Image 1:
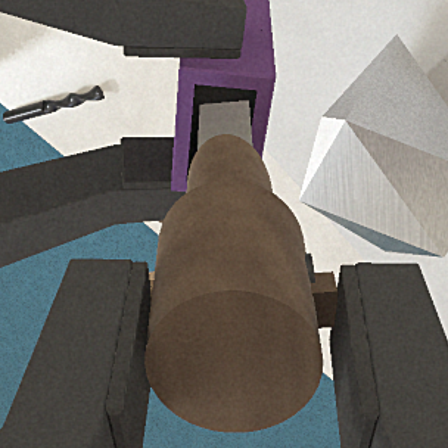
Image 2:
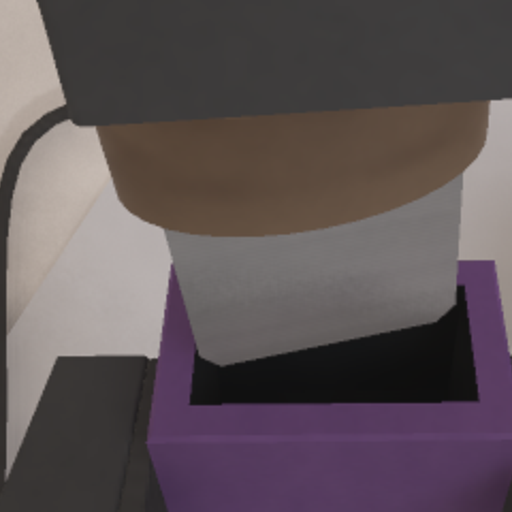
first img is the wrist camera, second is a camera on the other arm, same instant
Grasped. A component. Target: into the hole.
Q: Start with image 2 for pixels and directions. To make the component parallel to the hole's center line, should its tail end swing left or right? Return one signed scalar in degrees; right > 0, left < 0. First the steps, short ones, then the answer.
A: Tip at [320, 306]
10 mm back along its center line: [311, 226]
If it were straight, that would be at [318, 227]
The difference has a component of 6.7 px left
At about 13.39 px/mm, that's 6.7 / 13.39 = 0.5 mm
Its tail end leans asin(0.5 / 10) = 3° that way, so its tip points right
Answer: +3

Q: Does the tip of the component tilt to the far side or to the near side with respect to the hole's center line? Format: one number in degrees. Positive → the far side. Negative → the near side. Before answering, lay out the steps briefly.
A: If it were straight, the component would be seen about 36° from end-on
It's seen about 37° from end-on
Its tail end leans 37 - 36 = 1° to the far side, so its tip points to the near side
Answer: -1

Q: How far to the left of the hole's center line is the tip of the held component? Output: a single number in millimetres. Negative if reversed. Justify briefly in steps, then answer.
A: Tip at [320, 306], hole at [333, 342]
Gap along the axis ≈ 2.7 mm
Pushed straight in, it lands at [320, 324]
Its miss has a component of 12.4 px left
Scale that way ≈ 11.91 px/mm
Offset = 12.4 / 11.91 = 1.0 mm
Answer: +1.0

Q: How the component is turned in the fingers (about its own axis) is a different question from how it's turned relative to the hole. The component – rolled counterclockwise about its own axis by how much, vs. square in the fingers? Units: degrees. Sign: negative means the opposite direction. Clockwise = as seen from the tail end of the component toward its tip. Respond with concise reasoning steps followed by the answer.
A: Across its tip, its midline runs from [215, 327] to [423, 285]
Square in the fingers, that would run from [214, 320] to [425, 292]
So it's rolled about 5° counterclockwise
Answer: +5

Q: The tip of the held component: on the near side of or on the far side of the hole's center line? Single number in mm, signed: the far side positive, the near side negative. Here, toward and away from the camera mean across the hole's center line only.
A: +1.7

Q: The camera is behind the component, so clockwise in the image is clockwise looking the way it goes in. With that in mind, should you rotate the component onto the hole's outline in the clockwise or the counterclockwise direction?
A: Rotate it in the clockwise direction.

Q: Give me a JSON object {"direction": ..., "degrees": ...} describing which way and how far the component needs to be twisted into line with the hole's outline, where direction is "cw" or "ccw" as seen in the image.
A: {"direction": "cw", "degrees": 11}

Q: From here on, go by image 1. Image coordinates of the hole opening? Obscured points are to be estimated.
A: [219, 138]

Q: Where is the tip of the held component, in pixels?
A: [229, 142]

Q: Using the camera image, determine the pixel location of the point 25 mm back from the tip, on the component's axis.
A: [231, 228]

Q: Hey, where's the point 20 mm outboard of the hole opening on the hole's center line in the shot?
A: [217, 206]

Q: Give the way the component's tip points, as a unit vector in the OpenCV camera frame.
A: [-0.02, -0.58, 0.81]

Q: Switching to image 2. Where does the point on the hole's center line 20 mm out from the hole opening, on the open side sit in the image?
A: [331, 176]

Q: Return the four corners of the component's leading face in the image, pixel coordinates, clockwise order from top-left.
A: [210, 291], [411, 251], [435, 321], [221, 366]

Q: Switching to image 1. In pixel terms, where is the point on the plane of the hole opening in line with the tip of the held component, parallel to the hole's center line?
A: [229, 134]
